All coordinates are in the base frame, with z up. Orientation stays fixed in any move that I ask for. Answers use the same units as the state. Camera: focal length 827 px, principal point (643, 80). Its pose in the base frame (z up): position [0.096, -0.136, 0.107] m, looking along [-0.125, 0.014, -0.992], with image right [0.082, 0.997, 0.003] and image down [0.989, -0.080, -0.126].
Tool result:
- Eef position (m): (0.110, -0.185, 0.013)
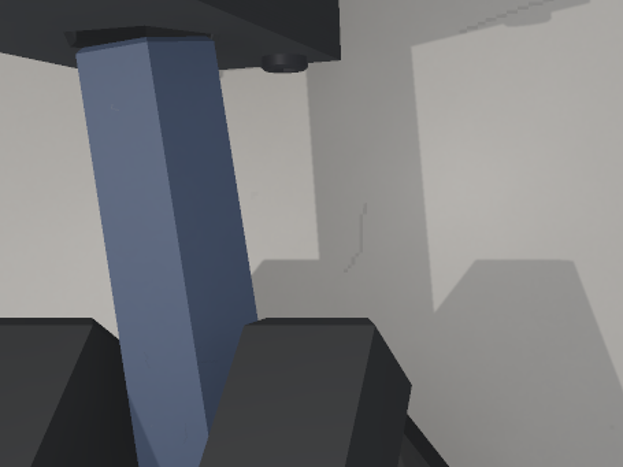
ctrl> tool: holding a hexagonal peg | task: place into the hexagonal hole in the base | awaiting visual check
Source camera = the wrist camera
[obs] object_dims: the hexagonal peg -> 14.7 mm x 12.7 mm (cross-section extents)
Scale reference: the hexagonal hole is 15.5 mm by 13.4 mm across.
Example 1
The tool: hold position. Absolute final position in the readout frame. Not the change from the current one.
(0.110, -0.185, 0.013)
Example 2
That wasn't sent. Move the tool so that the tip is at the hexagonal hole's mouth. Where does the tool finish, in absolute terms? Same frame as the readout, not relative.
(0.109, -0.186, 0.011)
